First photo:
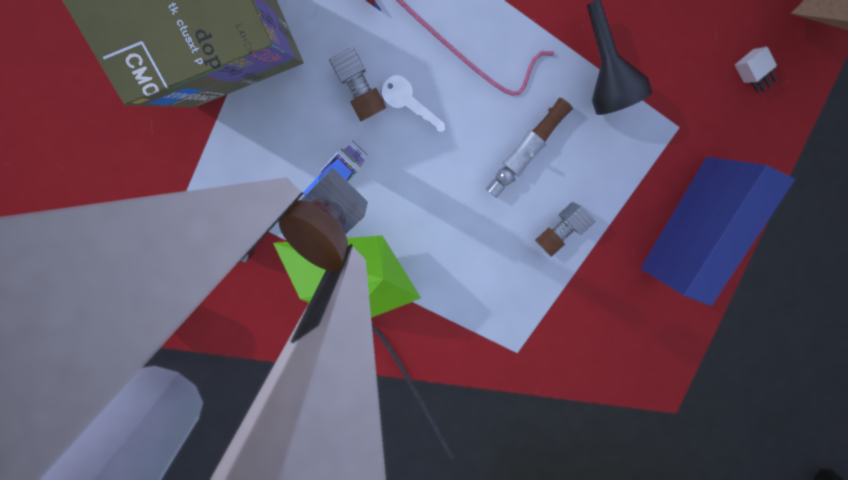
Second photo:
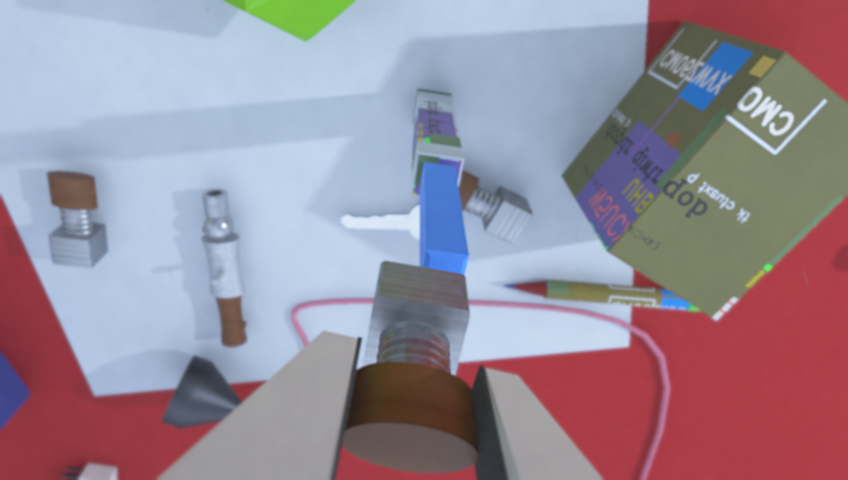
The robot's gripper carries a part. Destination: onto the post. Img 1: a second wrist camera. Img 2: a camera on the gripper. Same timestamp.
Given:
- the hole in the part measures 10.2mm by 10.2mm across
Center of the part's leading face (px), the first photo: (334,202)
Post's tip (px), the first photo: (319,193)
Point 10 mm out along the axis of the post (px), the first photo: (314,198)
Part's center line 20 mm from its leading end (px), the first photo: (325,218)
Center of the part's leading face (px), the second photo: (416,303)
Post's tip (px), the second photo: (444,273)
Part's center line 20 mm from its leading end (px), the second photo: (413,359)
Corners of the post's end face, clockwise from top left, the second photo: (430,256), (463,261), (457,289), (425,285)
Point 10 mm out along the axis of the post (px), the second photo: (445,297)
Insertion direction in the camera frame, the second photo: [-0.01, -0.45, 0.89]
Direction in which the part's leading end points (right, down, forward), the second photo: [0.01, -0.41, 0.91]
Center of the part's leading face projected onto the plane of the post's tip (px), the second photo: (416,283)
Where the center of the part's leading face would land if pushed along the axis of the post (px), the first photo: (337,197)

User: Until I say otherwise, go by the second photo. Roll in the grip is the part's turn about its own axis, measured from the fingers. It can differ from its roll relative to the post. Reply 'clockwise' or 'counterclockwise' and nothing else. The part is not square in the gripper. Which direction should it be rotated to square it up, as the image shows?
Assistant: clockwise

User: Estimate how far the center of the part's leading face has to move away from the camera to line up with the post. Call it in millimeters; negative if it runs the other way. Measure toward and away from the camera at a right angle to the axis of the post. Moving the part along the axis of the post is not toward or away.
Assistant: -2.4

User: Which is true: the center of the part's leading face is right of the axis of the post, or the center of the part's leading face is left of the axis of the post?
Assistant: Left

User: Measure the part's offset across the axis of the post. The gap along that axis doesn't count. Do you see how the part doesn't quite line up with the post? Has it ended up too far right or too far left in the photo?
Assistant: It's ended up too far left.

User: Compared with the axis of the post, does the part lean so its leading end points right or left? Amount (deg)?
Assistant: 1.0° right

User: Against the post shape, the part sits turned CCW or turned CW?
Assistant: CW

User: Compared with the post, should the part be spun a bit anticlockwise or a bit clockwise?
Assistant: anticlockwise

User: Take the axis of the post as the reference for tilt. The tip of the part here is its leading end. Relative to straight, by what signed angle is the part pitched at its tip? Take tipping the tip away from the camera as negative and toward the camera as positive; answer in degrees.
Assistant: -2.9°

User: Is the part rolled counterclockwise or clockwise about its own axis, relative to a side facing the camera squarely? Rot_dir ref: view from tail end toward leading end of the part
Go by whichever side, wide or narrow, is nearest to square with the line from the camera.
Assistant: Clockwise
